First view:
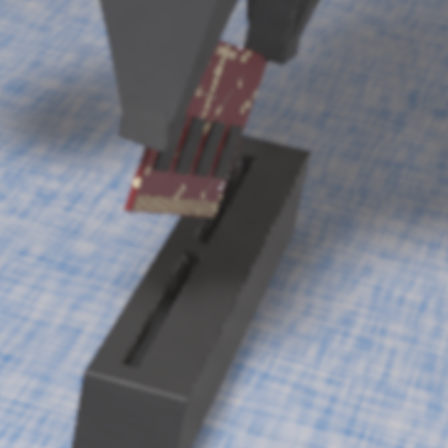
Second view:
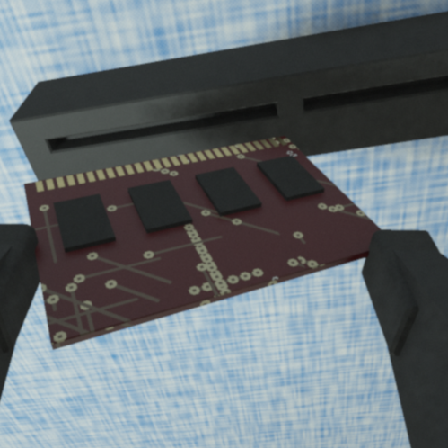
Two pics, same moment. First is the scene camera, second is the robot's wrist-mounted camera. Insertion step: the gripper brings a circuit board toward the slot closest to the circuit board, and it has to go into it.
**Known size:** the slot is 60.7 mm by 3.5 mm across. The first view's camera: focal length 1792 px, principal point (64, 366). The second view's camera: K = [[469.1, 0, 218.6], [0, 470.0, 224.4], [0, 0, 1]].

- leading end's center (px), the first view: (171, 214)
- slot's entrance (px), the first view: (163, 305)
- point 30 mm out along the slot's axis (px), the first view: (185, 191)
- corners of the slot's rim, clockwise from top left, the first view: (187, 251), (200, 254), (137, 367), (122, 362)
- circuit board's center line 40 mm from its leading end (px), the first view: (228, 47)
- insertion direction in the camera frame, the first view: [-0.13, 0.85, 0.52]
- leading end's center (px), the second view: (165, 160)
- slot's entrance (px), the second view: (160, 128)
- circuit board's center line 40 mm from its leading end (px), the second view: (242, 286)
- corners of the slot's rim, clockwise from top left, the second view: (46, 140), (276, 103), (278, 116), (52, 151)
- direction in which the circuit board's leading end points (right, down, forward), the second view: [-0.38, -0.60, 0.70]
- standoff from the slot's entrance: 21.8 mm
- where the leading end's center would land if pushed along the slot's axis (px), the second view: (172, 116)
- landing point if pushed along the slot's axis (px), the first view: (156, 295)
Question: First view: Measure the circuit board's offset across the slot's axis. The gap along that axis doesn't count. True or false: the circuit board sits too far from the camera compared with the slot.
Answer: True
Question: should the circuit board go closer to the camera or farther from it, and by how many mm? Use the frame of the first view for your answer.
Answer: closer to the camera, 4.1 mm
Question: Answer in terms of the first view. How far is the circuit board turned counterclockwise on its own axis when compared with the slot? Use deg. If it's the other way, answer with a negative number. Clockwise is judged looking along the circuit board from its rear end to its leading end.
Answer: -11
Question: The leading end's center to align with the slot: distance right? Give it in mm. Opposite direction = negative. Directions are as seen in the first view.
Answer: 2.2
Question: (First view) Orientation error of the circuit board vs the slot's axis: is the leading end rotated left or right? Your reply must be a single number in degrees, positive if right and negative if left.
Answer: -9
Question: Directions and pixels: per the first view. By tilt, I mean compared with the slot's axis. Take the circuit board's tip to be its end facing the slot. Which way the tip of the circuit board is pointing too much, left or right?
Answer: It points too much to the left.
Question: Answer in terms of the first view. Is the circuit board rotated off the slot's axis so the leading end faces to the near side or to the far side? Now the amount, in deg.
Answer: near side, 20°
